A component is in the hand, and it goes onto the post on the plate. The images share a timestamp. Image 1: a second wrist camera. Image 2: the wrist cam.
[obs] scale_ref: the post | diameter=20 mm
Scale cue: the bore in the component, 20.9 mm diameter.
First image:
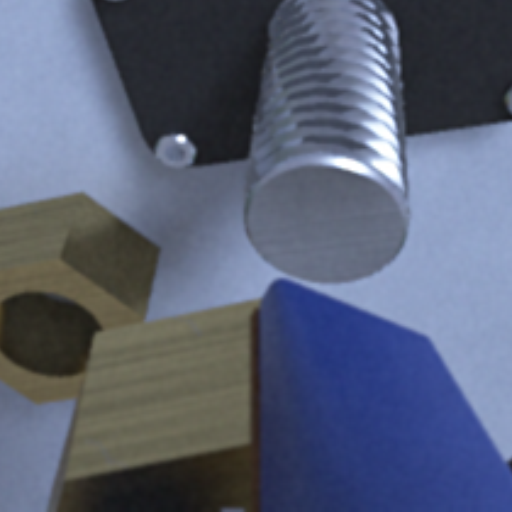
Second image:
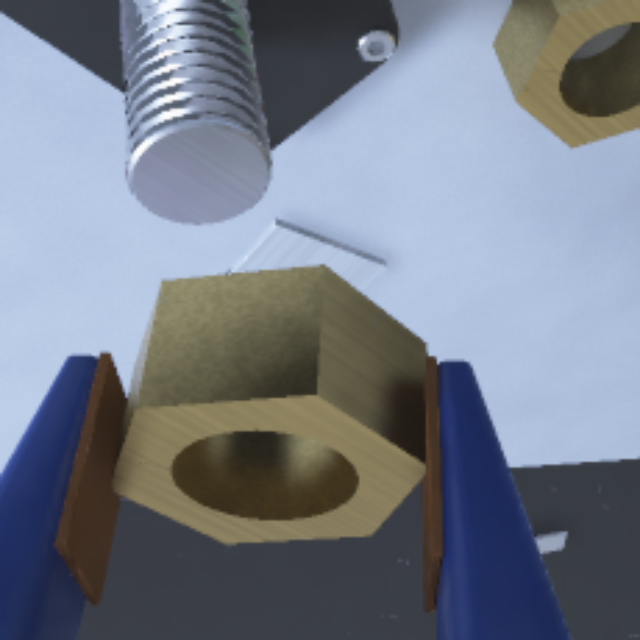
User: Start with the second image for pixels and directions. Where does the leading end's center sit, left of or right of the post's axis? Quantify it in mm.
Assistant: Right, 6.9 mm

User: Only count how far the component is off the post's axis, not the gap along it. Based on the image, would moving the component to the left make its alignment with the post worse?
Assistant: No

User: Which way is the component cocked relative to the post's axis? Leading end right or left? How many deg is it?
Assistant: Right, 11 degrees

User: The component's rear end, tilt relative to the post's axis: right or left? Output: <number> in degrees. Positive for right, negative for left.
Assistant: -11

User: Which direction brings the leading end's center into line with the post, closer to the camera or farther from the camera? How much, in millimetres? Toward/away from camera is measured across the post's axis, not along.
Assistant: Closer, 4.9 mm
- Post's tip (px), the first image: (325, 226)
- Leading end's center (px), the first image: (237, 448)
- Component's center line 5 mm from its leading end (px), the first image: (236, 491)
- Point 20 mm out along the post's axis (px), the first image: (319, 368)
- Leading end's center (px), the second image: (277, 354)
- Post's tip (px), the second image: (201, 178)
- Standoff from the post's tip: 26.6 mm
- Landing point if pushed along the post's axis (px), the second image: (255, 198)
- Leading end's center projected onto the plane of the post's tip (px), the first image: (260, 247)

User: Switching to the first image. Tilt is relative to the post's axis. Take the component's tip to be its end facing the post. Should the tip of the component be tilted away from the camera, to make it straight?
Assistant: No

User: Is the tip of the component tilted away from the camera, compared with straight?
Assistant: Yes
